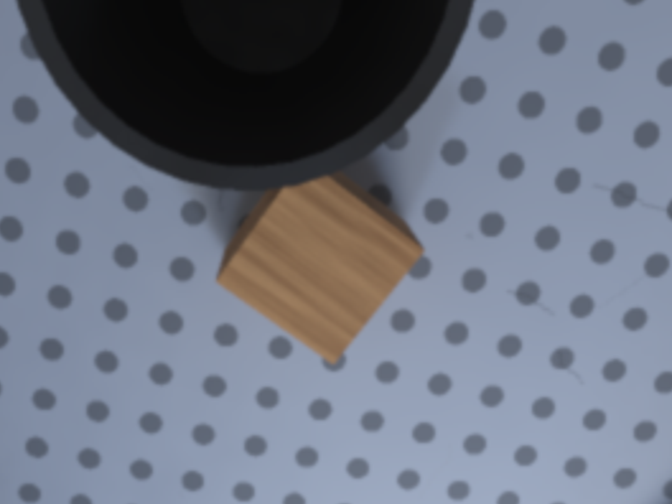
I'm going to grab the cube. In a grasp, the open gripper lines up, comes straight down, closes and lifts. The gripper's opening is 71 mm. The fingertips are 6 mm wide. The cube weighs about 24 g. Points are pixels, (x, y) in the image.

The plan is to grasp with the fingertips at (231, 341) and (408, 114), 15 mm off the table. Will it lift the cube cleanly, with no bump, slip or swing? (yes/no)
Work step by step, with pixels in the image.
Way in: clear.
The fingers overlap it by 19 mm from their tips.
Width at the pads: 33 mm
Once gripped, the pads press on it head-on.
Weight: about 24 g
Center of mass: (317, 249), 3 mm horizontally from the middle of where it's gripped
The pads can hold that.
Answer: yes
